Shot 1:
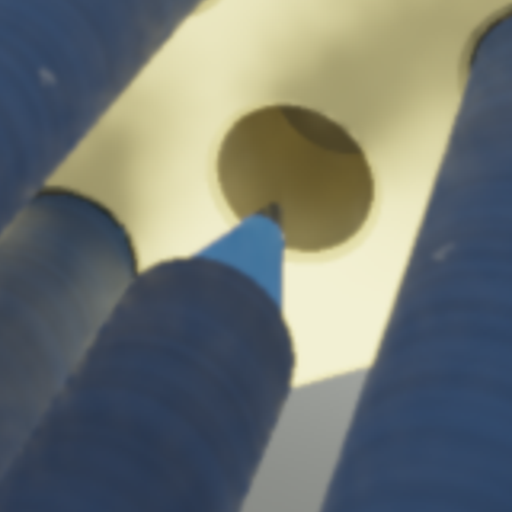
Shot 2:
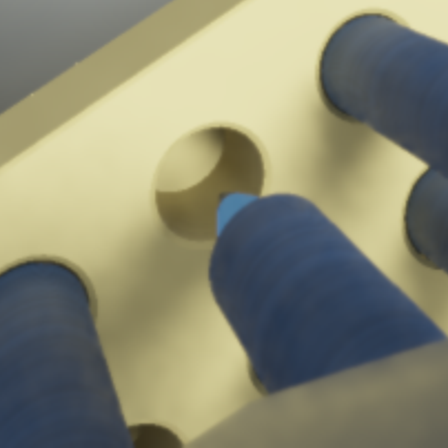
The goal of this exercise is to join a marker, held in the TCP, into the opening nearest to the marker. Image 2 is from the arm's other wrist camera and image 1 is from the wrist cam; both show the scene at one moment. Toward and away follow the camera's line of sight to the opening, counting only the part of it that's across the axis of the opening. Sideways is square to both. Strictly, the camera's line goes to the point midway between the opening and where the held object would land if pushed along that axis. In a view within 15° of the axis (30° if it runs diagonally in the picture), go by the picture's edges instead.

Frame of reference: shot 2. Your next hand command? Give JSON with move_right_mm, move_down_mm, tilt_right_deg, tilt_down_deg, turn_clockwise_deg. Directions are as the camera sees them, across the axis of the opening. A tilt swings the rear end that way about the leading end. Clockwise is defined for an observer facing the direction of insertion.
{"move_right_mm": -0.1, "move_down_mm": 0.0, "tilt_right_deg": 0, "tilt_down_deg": 0, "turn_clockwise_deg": 0}
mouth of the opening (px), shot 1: (291, 182)
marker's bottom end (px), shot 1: (275, 209)
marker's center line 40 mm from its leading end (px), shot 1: (129, 484)
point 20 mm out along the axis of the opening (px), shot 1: (234, 289)
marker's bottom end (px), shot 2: (223, 197)
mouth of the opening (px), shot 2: (212, 184)
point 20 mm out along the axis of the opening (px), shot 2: (252, 235)
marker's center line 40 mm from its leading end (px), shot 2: (324, 327)
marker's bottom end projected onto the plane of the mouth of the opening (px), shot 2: (213, 184)
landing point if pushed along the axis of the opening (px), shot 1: (290, 182)
